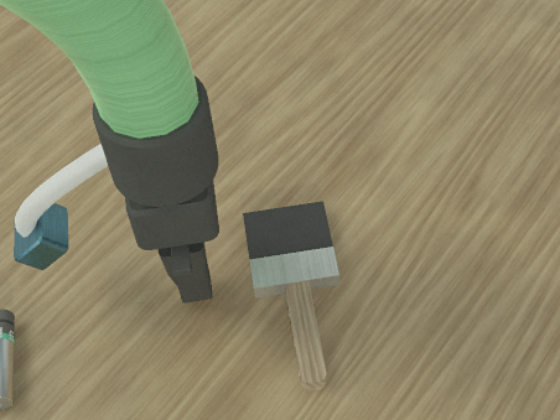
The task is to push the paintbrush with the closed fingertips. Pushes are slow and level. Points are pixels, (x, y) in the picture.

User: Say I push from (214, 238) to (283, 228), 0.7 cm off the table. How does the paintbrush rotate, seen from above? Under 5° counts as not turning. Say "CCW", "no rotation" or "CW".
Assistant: CW

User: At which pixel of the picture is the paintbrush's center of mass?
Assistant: (294, 274)

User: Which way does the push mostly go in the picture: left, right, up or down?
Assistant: right
